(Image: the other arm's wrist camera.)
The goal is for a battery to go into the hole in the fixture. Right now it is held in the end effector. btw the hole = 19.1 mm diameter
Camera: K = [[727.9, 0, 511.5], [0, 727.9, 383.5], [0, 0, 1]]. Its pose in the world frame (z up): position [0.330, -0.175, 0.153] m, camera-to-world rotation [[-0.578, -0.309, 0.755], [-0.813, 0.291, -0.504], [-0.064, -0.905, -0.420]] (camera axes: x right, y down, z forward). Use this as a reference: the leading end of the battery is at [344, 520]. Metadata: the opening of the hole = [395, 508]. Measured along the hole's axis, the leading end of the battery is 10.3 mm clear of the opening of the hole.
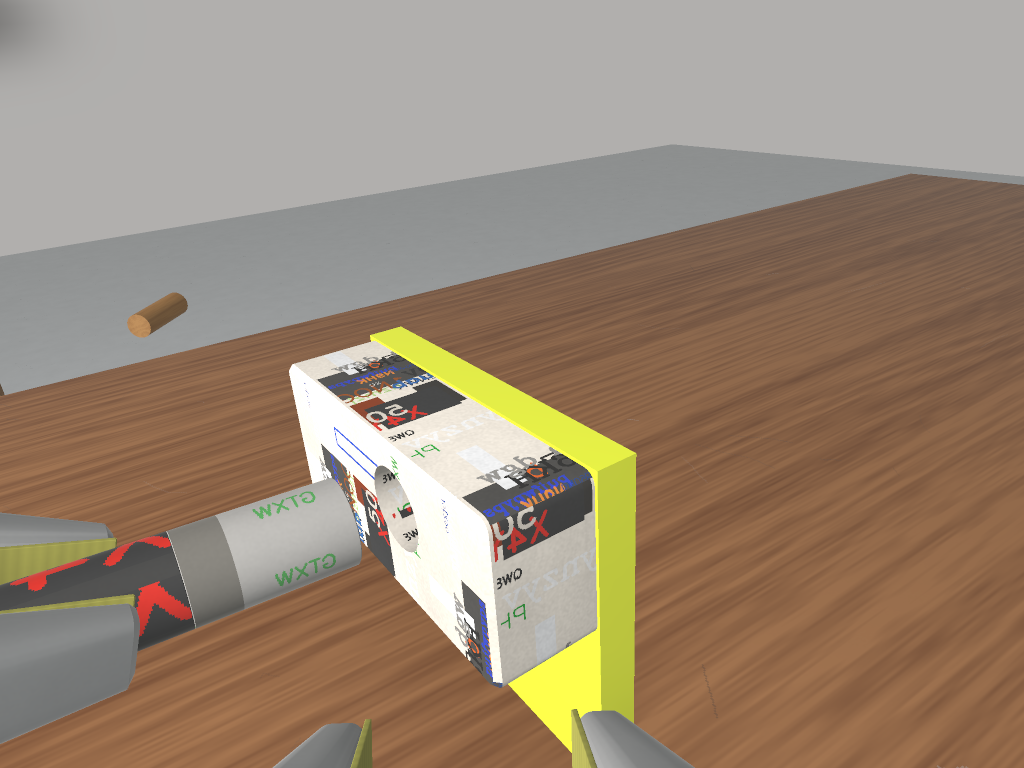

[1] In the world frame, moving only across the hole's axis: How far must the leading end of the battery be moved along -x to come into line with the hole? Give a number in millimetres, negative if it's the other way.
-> 1.9
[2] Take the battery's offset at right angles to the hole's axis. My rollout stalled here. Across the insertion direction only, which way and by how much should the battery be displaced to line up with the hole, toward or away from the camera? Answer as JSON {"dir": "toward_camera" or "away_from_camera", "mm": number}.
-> {"dir": "toward_camera", "mm": 1.1}
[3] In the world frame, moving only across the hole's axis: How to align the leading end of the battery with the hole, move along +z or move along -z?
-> -z
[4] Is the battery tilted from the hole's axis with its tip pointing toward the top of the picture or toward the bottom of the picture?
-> down
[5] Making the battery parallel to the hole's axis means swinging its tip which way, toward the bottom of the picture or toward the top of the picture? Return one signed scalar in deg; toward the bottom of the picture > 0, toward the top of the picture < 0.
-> -2.8
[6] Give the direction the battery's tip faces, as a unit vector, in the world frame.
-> [-0.04, -1.00, -0.03]
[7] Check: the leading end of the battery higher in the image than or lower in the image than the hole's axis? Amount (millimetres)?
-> 1.8 mm higher
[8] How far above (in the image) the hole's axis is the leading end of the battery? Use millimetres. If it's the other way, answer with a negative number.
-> 1.8
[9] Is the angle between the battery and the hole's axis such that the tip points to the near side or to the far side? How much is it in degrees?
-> 0.7° to the near side
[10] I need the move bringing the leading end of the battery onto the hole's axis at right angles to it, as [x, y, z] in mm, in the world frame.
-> [-1.9, 0.0, -0.8]
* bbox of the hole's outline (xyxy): [374, 465, 418, 552]
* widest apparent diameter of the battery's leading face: 91 px
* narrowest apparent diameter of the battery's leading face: 23 px
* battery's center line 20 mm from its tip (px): [244, 556]
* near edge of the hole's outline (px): [410, 503]
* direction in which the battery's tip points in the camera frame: [0.84, -0.25, 0.49]
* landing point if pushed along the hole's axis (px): [390, 501]
